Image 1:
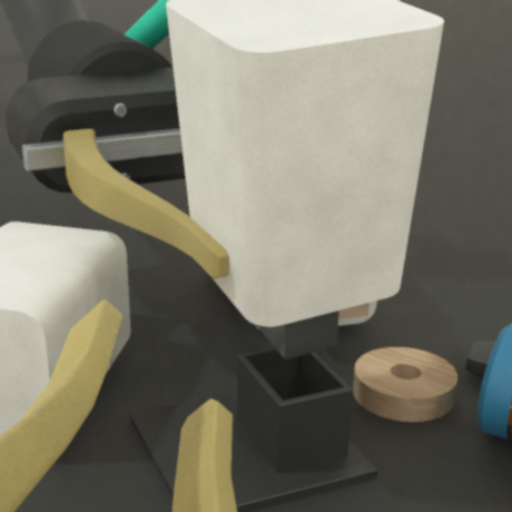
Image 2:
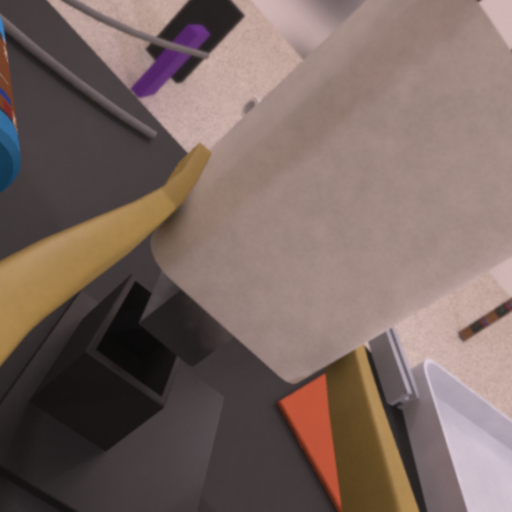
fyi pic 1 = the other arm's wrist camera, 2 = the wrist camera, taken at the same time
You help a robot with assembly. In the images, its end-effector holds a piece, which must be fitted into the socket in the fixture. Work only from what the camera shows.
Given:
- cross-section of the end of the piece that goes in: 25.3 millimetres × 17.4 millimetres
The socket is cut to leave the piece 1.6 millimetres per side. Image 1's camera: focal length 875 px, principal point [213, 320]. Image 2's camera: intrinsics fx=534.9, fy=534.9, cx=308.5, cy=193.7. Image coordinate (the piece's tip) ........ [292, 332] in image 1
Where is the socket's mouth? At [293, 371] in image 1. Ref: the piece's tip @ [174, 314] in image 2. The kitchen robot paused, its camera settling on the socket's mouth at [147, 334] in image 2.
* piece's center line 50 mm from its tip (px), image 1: [294, 182]
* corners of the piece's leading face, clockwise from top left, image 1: [251, 319], [298, 307], [334, 346], [285, 359]
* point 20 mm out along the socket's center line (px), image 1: [295, 313]
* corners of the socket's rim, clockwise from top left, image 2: [135, 280], [189, 322], [161, 397], [95, 349]
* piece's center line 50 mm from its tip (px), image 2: [324, 199]
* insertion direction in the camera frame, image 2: [-0.72, 0.61, 0.33]
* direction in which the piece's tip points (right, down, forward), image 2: [-0.77, 0.60, 0.23]
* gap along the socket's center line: 13 mm
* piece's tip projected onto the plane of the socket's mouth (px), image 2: [144, 340]
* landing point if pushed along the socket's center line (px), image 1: [290, 367]

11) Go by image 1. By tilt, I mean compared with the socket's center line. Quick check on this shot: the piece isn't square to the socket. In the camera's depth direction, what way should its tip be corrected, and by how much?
Toward the camera, 6°

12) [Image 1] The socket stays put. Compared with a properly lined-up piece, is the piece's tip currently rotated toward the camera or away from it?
The tip is rotated 6° away from the camera.

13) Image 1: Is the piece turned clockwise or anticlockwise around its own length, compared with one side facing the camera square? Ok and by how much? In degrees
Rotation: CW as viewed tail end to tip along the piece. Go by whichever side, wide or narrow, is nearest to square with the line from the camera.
anticlockwise, 27°

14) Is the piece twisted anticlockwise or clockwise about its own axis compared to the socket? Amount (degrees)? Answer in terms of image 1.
anticlockwise, 1°

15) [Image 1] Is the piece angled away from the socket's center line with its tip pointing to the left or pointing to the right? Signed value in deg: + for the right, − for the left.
+1

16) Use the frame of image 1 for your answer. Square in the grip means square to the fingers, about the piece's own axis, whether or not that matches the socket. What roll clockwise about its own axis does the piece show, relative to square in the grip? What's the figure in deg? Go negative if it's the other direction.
0

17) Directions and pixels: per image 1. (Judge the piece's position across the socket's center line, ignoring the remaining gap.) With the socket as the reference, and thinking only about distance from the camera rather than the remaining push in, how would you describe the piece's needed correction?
Closer to the camera

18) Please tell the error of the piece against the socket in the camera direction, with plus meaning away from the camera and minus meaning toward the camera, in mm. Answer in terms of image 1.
+2 mm
